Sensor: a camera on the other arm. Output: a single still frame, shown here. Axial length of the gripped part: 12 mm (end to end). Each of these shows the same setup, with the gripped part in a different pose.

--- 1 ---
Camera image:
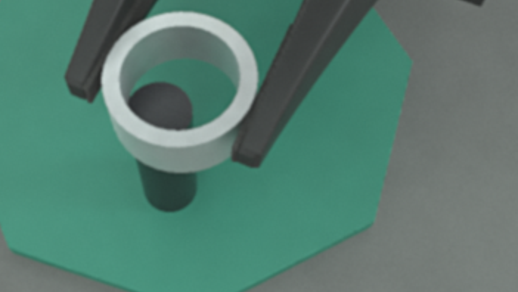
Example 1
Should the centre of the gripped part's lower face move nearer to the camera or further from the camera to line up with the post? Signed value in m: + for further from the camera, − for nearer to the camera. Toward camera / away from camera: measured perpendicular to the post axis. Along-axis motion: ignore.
-0.0001

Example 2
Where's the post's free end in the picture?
(158, 111)

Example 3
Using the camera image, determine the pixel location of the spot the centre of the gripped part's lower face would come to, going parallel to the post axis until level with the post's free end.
(183, 107)

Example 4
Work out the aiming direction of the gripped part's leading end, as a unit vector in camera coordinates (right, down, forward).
[0.01, 0.46, 0.89]

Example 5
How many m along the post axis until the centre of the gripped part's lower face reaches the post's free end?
0.0005 m

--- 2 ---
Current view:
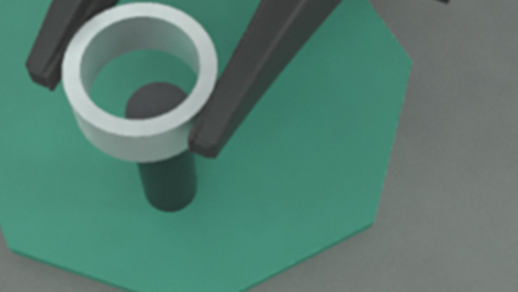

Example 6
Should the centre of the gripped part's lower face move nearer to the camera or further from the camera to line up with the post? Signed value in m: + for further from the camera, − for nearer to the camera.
-0.0033

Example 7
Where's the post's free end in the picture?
(158, 111)

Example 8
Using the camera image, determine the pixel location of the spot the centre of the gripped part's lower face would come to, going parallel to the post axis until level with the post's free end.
(145, 97)

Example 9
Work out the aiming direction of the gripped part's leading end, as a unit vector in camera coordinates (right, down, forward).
[-0.01, 0.46, 0.89]

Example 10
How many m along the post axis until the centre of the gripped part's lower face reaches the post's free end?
0.0004 m

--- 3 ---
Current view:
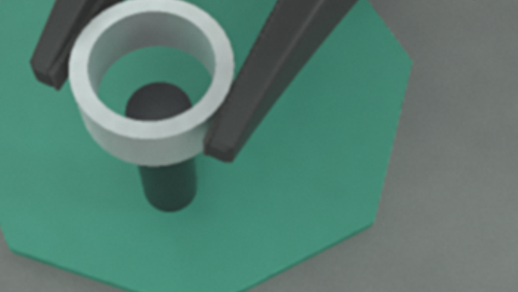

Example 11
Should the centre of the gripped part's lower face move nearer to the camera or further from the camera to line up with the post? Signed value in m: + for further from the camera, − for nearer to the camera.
+0.0007

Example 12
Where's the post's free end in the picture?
(158, 111)

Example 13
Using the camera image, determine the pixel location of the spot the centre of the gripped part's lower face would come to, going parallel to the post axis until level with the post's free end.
(159, 114)

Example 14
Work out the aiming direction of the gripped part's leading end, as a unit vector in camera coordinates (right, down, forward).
[-0.01, 0.46, 0.89]

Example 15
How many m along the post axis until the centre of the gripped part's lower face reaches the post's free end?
0.0073 m

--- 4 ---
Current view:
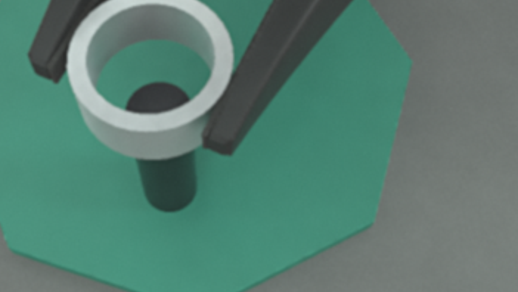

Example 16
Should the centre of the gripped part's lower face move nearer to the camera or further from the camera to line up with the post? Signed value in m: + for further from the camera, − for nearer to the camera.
0.0000

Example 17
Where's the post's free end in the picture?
(158, 111)

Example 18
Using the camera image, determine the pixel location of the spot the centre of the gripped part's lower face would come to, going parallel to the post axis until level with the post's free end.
(158, 111)

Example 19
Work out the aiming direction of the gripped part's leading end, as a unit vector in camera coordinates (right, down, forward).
[-0.01, 0.46, 0.89]

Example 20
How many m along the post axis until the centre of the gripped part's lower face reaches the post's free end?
0.0085 m

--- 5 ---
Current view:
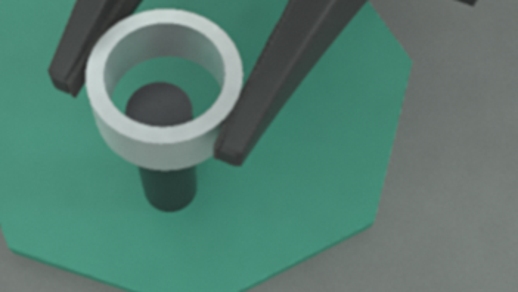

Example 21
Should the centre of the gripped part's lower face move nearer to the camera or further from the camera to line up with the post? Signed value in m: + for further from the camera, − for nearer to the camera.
-0.0006

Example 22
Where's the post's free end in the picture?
(158, 111)

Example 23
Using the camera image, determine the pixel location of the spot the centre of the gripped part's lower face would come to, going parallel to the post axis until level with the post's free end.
(167, 107)

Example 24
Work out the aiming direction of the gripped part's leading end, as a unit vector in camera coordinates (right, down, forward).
[-0.02, 0.48, 0.88]

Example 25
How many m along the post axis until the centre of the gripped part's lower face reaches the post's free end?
0.0012 m

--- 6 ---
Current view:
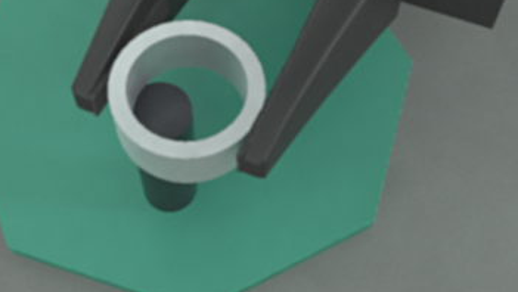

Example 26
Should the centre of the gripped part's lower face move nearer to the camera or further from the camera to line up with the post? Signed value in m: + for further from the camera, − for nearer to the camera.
+0.0020

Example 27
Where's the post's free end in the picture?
(158, 111)

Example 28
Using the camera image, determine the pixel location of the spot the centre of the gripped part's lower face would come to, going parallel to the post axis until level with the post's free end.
(189, 117)

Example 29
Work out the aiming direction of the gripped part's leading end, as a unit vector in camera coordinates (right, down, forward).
[-0.01, 0.46, 0.89]

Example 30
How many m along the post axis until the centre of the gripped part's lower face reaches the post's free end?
0.0007 m

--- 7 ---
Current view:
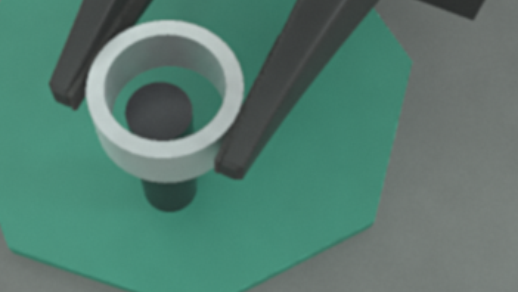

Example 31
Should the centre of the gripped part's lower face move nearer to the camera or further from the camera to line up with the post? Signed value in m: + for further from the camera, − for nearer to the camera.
+0.0014

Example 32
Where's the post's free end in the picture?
(158, 111)

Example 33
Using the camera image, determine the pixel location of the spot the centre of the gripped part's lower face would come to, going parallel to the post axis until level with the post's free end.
(169, 116)

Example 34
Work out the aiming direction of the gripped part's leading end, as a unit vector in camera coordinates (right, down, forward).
[-0.01, 0.46, 0.89]

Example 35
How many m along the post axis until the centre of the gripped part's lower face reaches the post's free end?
0.0005 m

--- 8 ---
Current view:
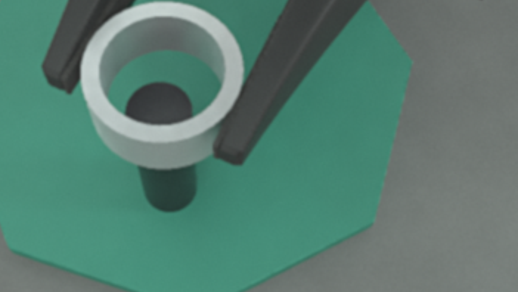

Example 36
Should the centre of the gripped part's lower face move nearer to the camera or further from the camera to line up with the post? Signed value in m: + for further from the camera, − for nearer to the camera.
+0.0008

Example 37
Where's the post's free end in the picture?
(158, 111)

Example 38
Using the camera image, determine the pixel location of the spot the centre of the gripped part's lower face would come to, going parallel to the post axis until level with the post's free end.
(167, 113)

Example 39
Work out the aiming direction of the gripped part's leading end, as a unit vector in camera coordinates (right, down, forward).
[-0.02, 0.46, 0.89]

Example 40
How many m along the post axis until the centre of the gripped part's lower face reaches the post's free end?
0.0056 m
